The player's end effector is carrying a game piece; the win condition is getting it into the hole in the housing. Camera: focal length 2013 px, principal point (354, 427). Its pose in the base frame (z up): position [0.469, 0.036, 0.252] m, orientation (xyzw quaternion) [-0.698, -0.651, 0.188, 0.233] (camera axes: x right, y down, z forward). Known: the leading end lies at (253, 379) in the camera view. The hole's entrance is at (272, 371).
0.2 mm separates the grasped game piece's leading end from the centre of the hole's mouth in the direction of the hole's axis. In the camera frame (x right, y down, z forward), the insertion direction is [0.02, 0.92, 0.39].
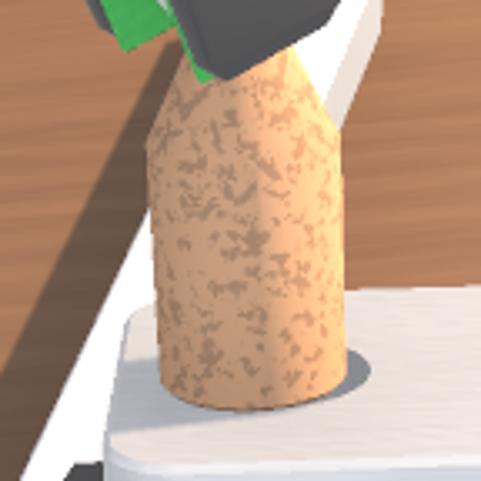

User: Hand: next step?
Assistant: Move the game piece 2 mm right and 2 mm farther from the camera. Then slide it straight in.
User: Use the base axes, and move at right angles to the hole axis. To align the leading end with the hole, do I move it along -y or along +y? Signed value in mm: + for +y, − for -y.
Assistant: 2
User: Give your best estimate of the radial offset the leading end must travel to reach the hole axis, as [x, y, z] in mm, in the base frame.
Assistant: [-1.6, 1.7, -1.0]
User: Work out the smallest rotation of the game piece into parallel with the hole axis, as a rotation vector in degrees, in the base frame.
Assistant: [0, 0, 0]
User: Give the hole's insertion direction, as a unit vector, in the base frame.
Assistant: [0.54, 0.01, -0.84]
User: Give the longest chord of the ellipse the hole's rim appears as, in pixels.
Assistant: 195
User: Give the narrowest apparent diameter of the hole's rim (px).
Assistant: 70
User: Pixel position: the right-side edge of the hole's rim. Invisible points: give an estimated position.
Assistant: (370, 367)
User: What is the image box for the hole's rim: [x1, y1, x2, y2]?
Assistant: [175, 337, 370, 408]
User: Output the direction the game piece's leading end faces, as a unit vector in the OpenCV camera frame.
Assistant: [0.02, 0.92, 0.39]
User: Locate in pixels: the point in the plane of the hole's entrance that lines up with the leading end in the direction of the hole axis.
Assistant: (253, 380)
